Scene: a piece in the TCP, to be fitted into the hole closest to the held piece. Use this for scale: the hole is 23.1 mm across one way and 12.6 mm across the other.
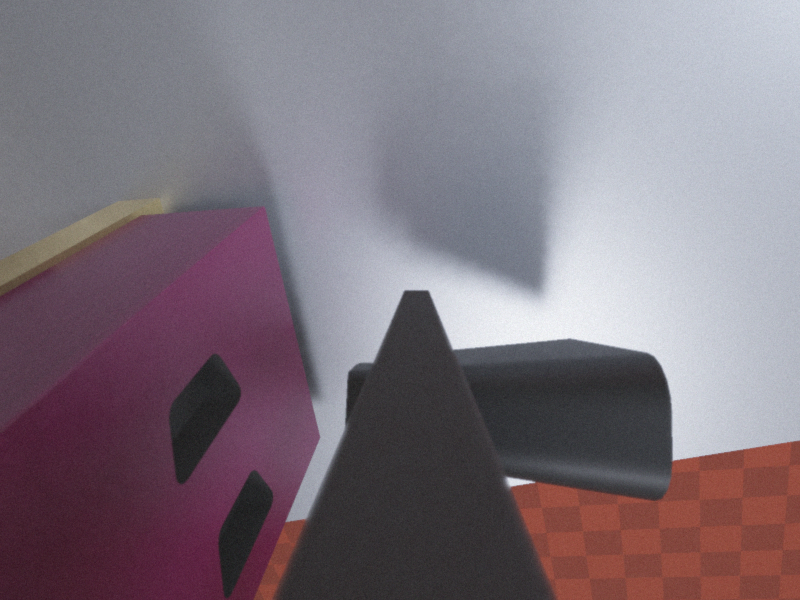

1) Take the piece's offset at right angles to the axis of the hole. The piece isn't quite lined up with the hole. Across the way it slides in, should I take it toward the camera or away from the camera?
toward
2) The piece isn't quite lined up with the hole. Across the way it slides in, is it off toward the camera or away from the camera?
away
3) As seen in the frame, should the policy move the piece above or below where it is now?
Below
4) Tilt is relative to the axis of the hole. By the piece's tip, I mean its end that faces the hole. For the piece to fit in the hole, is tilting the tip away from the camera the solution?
Yes
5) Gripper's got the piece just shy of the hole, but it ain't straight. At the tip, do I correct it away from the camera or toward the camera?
Away
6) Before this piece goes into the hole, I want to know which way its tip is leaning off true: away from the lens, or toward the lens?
Toward the lens
